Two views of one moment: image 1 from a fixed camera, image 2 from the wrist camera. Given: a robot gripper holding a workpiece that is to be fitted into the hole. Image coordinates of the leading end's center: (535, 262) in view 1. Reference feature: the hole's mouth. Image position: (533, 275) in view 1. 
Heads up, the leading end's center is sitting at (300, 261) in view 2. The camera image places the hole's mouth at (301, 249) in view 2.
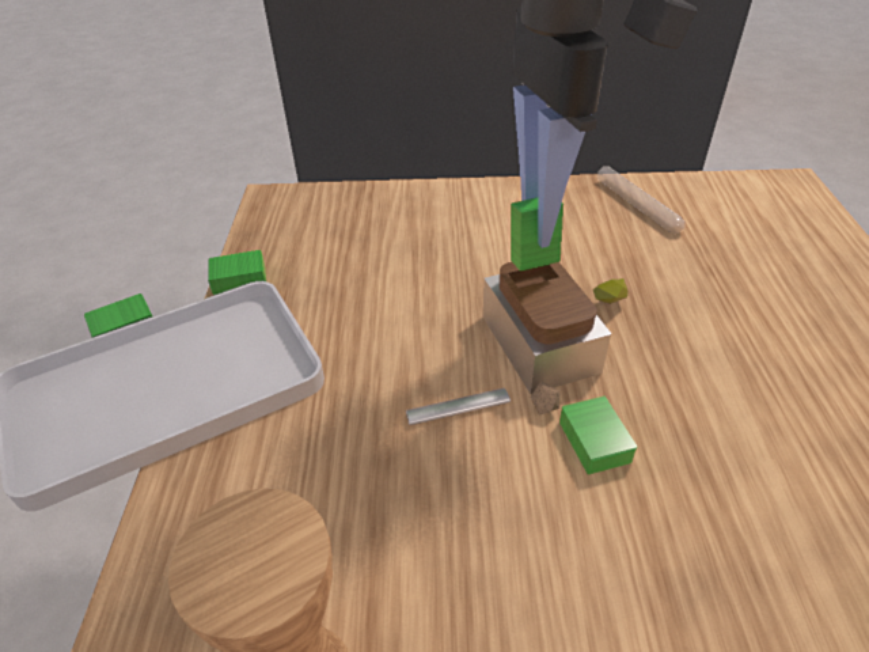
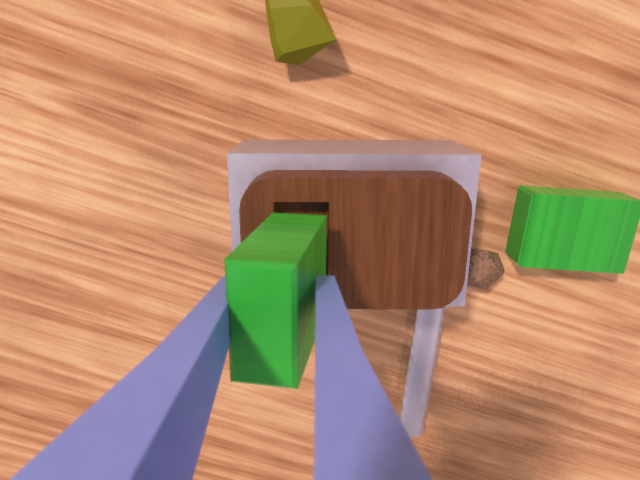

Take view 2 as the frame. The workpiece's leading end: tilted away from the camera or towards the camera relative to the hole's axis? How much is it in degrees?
0 degrees
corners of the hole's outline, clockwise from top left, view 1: (507, 273), (548, 262), (559, 277), (518, 287)
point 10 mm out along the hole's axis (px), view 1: (534, 264)
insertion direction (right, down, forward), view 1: [0.03, 0.72, 0.69]
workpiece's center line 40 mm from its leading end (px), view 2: (268, 315)
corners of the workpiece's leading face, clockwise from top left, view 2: (277, 215), (323, 217), (322, 305), (279, 302)
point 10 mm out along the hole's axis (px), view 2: (300, 259)
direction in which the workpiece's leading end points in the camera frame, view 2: [0.18, -0.29, 0.94]
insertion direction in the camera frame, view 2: [0.01, -0.32, 0.95]
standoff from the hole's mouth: 12.0 mm
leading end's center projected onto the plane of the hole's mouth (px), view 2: (301, 249)
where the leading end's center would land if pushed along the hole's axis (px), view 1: (533, 275)
